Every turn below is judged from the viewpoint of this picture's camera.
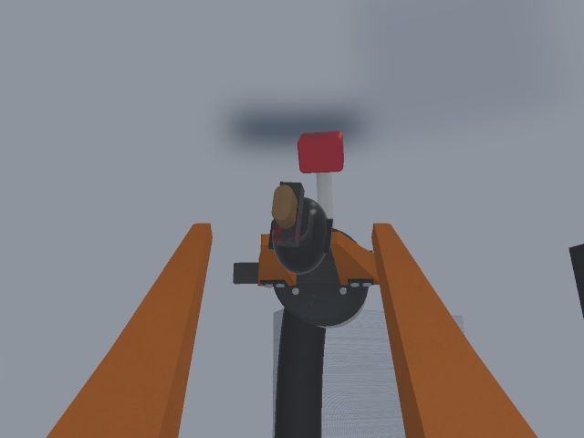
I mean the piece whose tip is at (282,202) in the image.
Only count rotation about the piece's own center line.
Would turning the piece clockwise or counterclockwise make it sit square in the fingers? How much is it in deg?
counterclockwise, 6°

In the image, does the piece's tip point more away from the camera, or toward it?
toward

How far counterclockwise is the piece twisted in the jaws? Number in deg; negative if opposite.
-6
